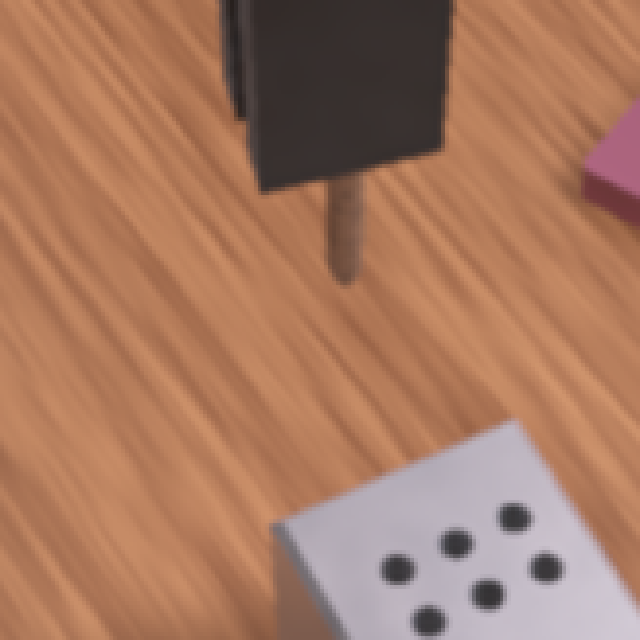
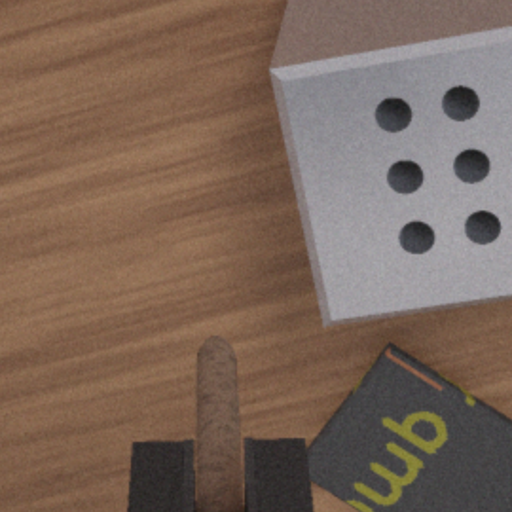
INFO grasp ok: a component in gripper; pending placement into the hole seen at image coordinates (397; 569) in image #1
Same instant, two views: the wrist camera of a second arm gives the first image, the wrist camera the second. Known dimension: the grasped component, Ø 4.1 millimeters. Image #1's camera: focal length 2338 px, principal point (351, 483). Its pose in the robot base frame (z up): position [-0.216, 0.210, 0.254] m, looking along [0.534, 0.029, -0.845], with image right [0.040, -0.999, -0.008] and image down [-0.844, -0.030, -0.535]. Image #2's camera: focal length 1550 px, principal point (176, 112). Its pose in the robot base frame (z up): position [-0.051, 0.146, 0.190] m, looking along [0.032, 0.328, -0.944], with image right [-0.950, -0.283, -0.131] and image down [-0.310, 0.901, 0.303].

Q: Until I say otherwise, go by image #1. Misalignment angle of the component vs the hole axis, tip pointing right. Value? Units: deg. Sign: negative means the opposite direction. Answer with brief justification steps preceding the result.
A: Tip at (345, 276)
10 mm back along its center line: (345, 228)
If it were straight, that would be at (344, 219)
The difference has a component of 1.3 px right
At about 9.29 px/mm, that's 1.3 / 9.29 = 0.1 mm
Its rear end leans asin(0.1 / 10) = 1° that way, so its tip points left
Final answer: -1
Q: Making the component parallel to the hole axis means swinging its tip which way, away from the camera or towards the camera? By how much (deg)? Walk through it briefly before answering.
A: If it were straight, the component would be seen about 37° from end-on
It's seen about 31° from end-on
Its rear end leans 37 - 31 = 6° towards the camera, so its tip points away from the camera
Final answer: Towards, 6°
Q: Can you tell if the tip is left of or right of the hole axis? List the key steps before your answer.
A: Tip at (345, 276), hole at (397, 569)
Gap along the axis ≈ 30.6 mm
Pushed straight in, it lands at (347, 428)
Its miss has a component of 49.6 px left
Scale that way ≈ 8.33 px/mm
Offset = 49.6 / 8.33 = 6.0 mm
Final answer: Left
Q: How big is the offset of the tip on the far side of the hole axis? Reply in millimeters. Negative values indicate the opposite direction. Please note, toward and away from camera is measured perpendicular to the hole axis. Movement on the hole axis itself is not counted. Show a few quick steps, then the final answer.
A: Image #1: tip at (345, 276), hole at (397, 569)
Image #2: tip at (216, 347), hole at (416, 237)
Let g be the gap along the axis, d the offset away from image #1's camera, and s the offset to the right in image #1
s ≈ -6.0 mm
In image #1 it looks 32.6 mm out along the axis: 0.5 g + 0.86 d + 0.02 s = 32.6
In image #2 it looks 10.7 mm out along the axis: 0.38 g - 0.31 d - 0.87 s = 10.7
Solving: g = 30.8 mm, d = 20.1 mm
Final answer: 20.1
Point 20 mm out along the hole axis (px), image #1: (399, 478)
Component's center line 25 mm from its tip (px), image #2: (219, 479)
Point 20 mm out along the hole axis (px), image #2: (419, 308)
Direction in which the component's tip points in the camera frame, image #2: [0.01, -0.32, 0.95]
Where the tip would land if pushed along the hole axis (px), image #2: (243, 235)
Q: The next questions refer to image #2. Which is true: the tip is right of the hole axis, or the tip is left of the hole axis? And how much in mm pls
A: Left, 20.7 mm
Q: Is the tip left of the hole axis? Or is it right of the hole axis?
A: Left
